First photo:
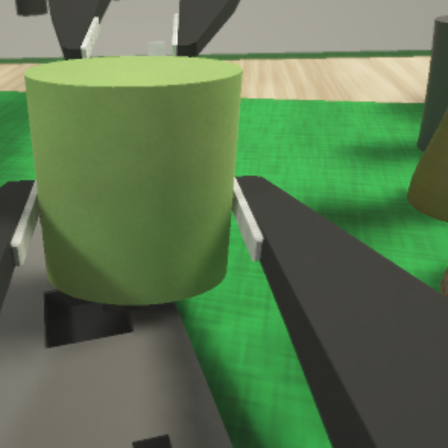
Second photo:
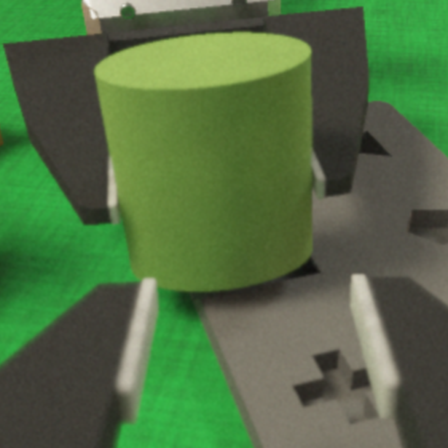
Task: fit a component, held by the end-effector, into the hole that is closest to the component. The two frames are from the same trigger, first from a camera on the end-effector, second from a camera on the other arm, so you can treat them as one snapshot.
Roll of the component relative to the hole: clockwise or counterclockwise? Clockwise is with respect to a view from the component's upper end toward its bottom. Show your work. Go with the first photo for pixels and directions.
Across its bottom, its midline runs from (105, 289) to (168, 288)
Matched to the hole, that would run from (106, 293) to (167, 284)
So it's rolled about 10° clockwise
So: Clockwise

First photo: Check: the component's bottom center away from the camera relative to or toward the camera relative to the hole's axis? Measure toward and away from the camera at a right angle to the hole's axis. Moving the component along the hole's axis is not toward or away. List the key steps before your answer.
The first photo: bottom at (137, 288), hole at (85, 310)
The second photo: bottom at (224, 275), hole at (270, 258)
Let g be the gap along the axis, d the offset away from the first photo's camera, and s the offset to the right in the first photo
s ≈ 13.0 mm
In the first photo it looks 3.0 mm out along the axis: 0.76 g + 0.65 d - 0.05 s = 3.0
In the second photo it looks -4.2 mm out along the axis: 0.81 g - 0.57 d - 0.15 s = -4.2
Solving: g = 0.6 mm, d = 4.9 mm
So: Away

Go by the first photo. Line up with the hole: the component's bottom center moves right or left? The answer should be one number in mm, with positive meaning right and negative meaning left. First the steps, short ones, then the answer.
Bottom at (137, 288), hole at (85, 310)
Gap along the axis ≈ 0.6 mm
Pushed straight in, it lands at (137, 290)
Its miss has a component of 53.3 px right
Scale that way ≈ 4.1 px/mm
Offset = 53.3 / 4.1 = 13.0 mm
So: -13.0
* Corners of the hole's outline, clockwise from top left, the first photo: (45, 292), (118, 279), (131, 330), (47, 346)
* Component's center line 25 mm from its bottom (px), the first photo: (135, 201)
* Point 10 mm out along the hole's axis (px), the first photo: (81, 276)
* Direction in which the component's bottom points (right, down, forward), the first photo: [0.02, 0.91, 0.42]
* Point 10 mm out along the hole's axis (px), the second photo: (271, 224)
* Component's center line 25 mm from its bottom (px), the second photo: (215, 187)
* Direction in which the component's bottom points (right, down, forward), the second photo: [0.05, 0.79, 0.61]
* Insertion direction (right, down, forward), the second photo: [0.01, 0.80, 0.60]
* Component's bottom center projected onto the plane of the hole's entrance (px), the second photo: (224, 276)

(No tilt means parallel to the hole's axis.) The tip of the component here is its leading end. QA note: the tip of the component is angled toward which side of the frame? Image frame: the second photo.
Right

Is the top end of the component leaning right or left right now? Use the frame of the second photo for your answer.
Left
